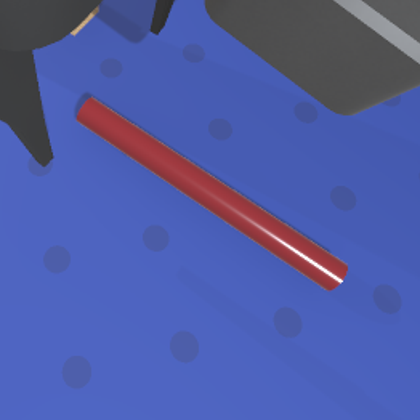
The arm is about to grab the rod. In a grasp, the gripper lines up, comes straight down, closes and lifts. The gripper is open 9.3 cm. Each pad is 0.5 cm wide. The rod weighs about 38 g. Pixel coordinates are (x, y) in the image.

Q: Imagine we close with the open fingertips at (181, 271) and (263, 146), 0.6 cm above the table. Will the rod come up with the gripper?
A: Yes.
